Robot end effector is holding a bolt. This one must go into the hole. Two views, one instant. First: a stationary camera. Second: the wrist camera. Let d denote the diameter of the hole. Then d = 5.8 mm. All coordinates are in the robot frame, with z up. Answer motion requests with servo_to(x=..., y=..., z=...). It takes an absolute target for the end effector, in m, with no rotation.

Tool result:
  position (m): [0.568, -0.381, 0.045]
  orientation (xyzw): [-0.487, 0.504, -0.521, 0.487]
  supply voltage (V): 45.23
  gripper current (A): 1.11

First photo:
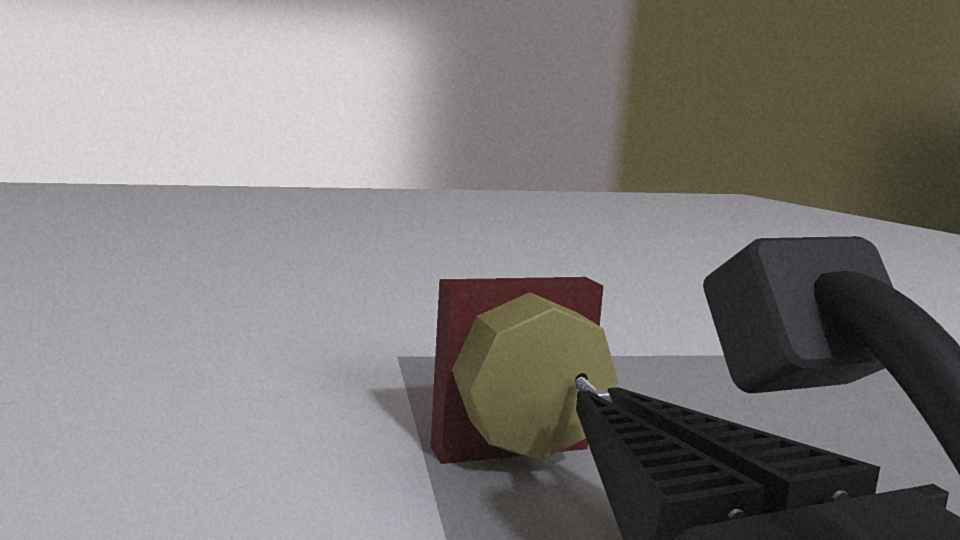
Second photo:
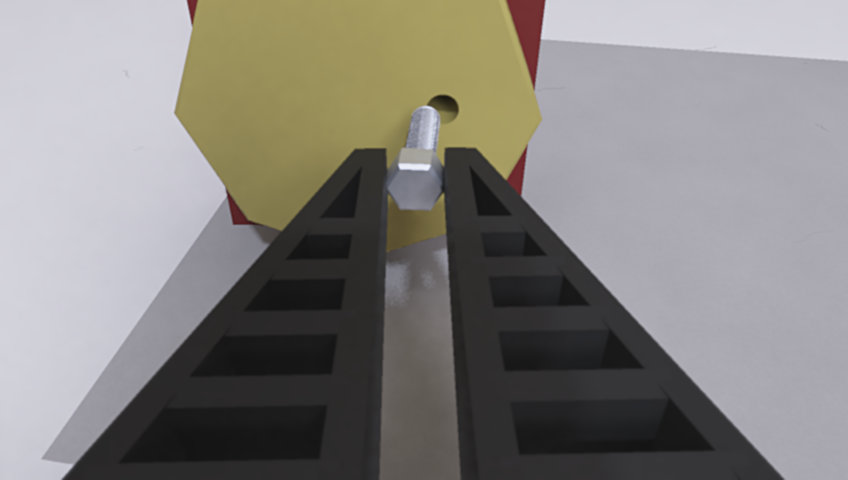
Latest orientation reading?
[-0.487, 0.504, -0.521, 0.487]
